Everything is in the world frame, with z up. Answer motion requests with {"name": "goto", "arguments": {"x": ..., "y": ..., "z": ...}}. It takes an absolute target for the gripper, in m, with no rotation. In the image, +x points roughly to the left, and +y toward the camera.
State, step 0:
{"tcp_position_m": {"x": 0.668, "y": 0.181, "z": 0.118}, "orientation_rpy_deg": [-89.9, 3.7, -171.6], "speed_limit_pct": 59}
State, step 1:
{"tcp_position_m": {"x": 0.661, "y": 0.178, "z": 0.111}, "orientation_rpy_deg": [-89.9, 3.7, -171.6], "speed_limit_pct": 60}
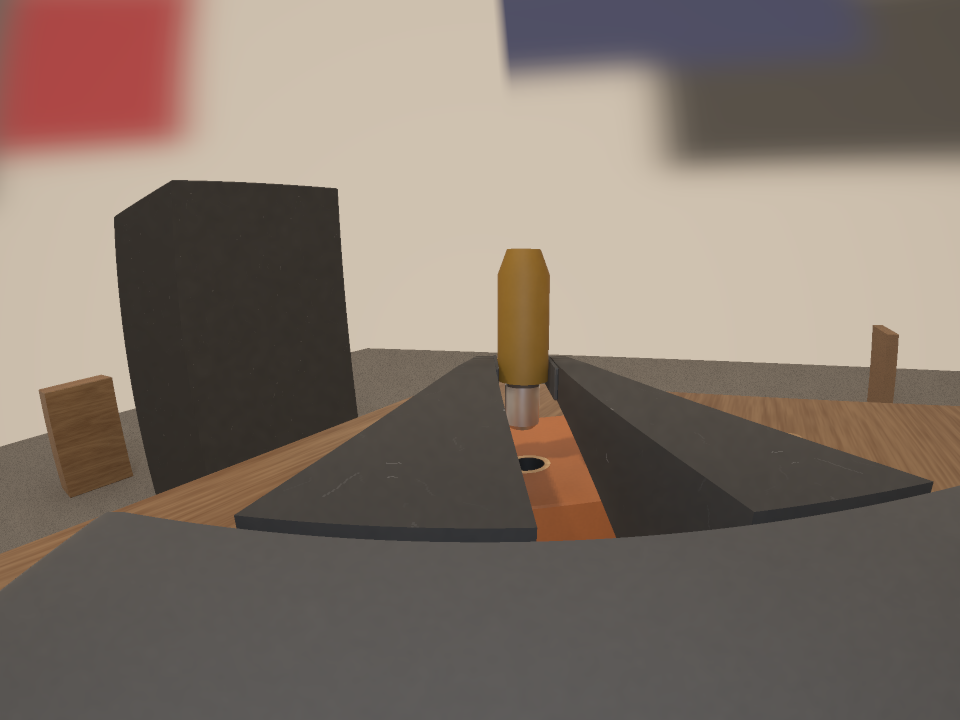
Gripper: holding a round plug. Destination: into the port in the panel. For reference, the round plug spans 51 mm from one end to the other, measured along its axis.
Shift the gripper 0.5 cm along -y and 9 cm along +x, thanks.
{"name": "goto", "arguments": {"x": 0.751, "y": 0.173, "z": 0.111}}

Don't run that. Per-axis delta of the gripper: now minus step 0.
{"x": -0.007, "y": -0.003, "z": -0.007}

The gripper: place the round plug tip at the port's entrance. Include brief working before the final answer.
Now at {"x": 0.661, "y": 0.178, "z": 0.111}
Move by {"x": -0.002, "y": 0.006, "z": -0.009}
x: 0.661 - 0.002 = 0.659
y: 0.178 + 0.006 = 0.184
z: 0.111 - 0.009 = 0.102
Final answer: {"name": "goto", "arguments": {"x": 0.659, "y": 0.184, "z": 0.102}}
